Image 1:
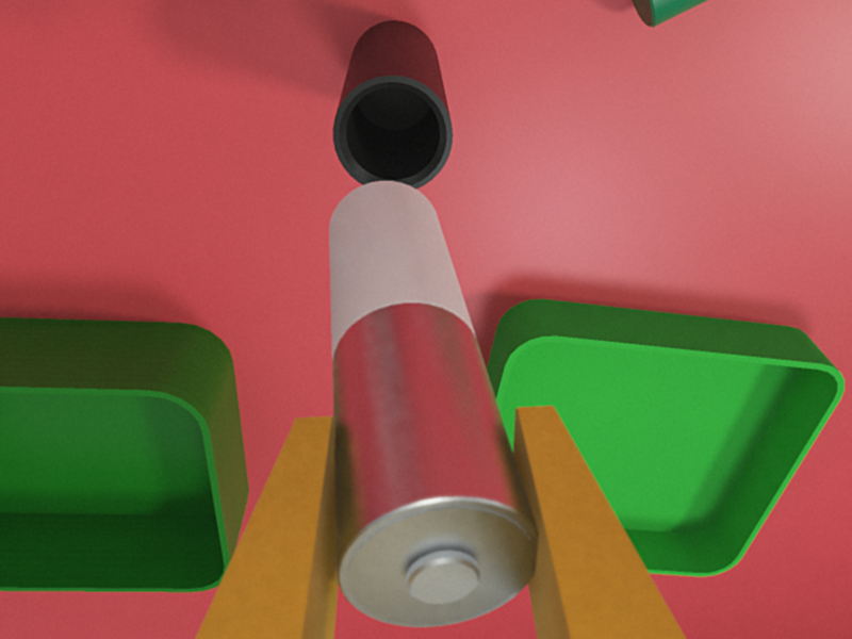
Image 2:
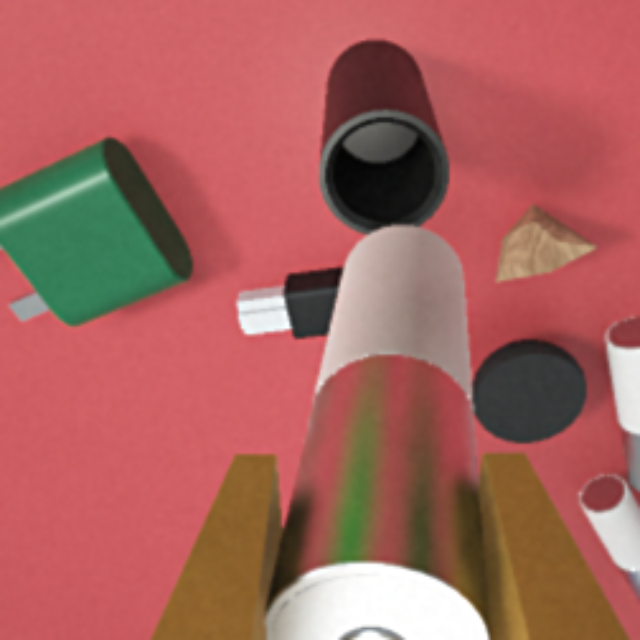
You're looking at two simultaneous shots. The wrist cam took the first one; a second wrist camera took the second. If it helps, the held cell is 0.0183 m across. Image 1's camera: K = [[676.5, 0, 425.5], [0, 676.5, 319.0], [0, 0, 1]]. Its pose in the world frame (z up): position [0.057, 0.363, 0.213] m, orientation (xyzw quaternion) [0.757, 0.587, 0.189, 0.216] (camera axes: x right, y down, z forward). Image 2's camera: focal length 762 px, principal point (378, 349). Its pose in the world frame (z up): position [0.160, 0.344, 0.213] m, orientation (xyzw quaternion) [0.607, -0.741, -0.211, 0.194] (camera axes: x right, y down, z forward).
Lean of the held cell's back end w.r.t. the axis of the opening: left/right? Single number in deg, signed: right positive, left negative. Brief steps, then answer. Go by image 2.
Leading end at (403, 280)
50 mm back along its center line: (384, 514)
If it were straight, that would be at (433, 526)
The difference has a component of 47.0 px left
At about 10.36 px/mm, that's 47.0 / 10.36 = 4.5 mm
Its back end leans asin(4.5 / 50) = 5° that way, so its leading end points right
Answer: -5
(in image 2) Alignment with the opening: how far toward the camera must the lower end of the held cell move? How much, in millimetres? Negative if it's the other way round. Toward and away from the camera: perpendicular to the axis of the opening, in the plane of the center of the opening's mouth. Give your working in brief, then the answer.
Image 2: leading end at (403, 280), opening at (384, 176)
Image 1: leading end at (384, 231), opening at (393, 137)
Let g be the gap along the axis, d the offset away from image 2's camera, and s the offset to the right in image 2
s ≈ 1.2 mm
In image 2 it looks 15.6 mm out along the axis: 0.35 g + 0.94 d - 0.01 s = 15.6
In image 1 it looks 15.2 mm out along the axis: 0.31 g - 0.93 d + 0.21 s = 15.2
Solving: g = 46.3 mm, d = -0.6 mm
Answer: -0.6
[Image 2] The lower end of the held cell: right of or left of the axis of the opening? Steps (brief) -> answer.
Leading end at (403, 280), opening at (384, 176)
Gap along the axis ≈ 45.7 mm
Pushed straight in, it lands at (389, 173)
Its miss has a component of 5.9 px right
Scale that way ≈ 4.95 px/mm
Offset = 5.9 / 4.95 = 1.2 mm
Answer: right
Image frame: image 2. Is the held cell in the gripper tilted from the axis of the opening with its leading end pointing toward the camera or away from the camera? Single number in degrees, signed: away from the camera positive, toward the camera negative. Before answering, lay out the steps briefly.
Leading end at (403, 280)
50 mm back along its center line: (384, 514)
If it were straight, that would be at (433, 526)
The difference has a component of 15.1 px toward the camera
At about 7.4 px/mm, that's 15.1 / 7.4 = 2.0 mm
Its back end leans asin(2.0 / 50) = 2° that way, so its leading end points away from the camera
Answer: 2
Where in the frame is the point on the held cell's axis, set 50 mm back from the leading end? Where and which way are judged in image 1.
(421, 448)
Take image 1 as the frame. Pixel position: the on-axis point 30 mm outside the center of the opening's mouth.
(391, 190)
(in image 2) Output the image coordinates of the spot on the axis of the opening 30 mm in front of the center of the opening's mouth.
(391, 240)
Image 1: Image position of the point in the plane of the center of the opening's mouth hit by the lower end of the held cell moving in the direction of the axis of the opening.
(388, 141)
